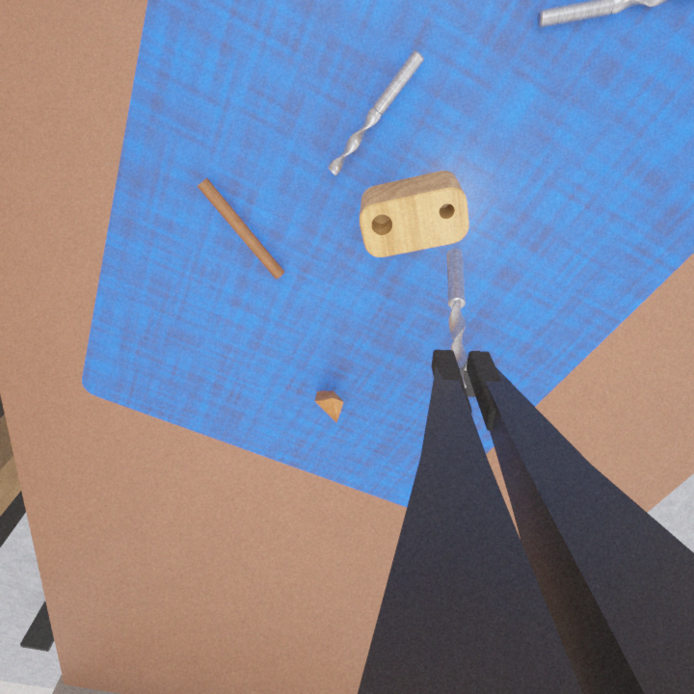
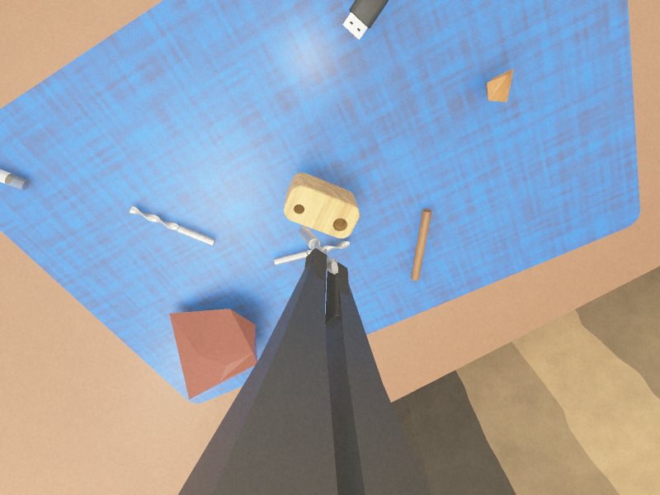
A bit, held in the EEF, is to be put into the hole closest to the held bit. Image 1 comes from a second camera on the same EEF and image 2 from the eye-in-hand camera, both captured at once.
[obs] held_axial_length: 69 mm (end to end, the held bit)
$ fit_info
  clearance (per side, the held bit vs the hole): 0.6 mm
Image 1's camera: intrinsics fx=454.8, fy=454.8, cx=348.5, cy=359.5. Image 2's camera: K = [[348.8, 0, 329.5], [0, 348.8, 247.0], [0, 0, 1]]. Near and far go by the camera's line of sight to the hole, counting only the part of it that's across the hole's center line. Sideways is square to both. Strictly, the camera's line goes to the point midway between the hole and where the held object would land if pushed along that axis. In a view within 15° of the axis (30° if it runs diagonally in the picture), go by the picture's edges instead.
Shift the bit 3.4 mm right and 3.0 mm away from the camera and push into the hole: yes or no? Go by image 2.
No. That move goes the wrong way. Tilt the bit's back end 12° left and 12° away from the camera, pivoting on its leading end. Shift the bit 3.4 mm left and 3.0 mm away from the camera. Then guide it straight in.
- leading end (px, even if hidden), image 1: (454, 253)
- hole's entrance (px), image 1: (446, 211)
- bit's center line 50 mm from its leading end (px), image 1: (458, 341)
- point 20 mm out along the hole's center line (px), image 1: (452, 225)
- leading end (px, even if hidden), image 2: (303, 231)
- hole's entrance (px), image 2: (299, 209)
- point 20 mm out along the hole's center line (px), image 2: (298, 220)
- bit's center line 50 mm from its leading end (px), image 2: (323, 255)
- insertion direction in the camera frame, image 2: [-0.06, -0.48, 0.88]
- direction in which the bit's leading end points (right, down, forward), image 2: [-0.28, -0.28, 0.92]
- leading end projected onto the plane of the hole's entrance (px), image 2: (303, 205)
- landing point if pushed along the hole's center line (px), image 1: (443, 219)
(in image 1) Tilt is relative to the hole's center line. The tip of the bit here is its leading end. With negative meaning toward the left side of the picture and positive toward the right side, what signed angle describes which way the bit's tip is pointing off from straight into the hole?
+10°
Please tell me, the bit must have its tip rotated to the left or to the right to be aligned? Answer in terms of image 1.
To the left.
